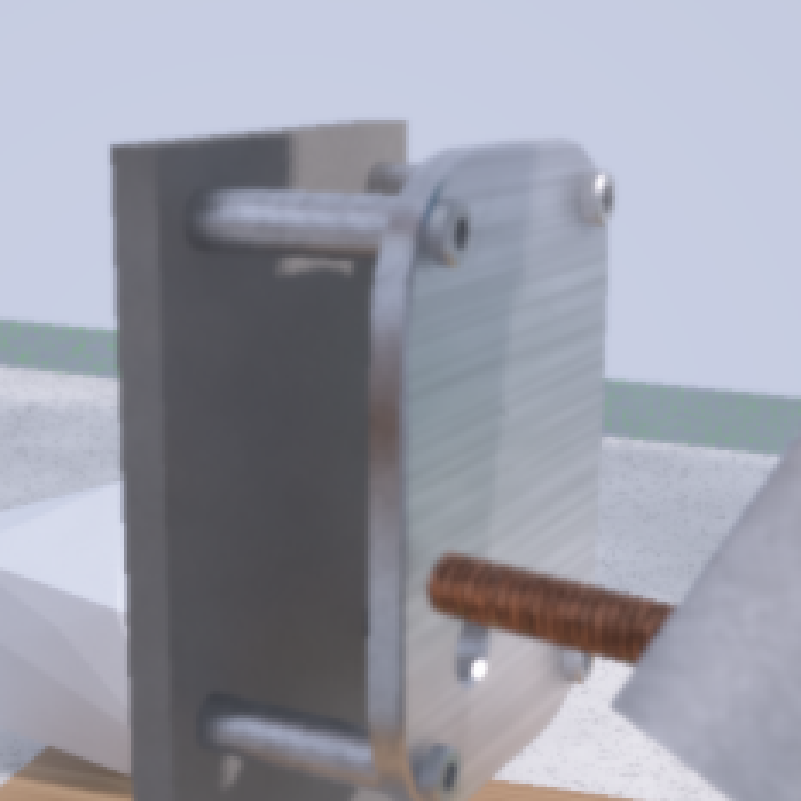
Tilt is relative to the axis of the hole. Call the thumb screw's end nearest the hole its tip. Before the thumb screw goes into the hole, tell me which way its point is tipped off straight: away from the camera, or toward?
Away

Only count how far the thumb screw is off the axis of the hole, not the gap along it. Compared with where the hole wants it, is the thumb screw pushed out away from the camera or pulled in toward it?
Pulled in

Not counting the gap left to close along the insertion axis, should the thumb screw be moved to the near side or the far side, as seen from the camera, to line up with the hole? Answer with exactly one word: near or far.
far

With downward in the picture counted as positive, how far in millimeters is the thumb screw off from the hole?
-5 mm

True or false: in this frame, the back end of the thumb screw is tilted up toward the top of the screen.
False
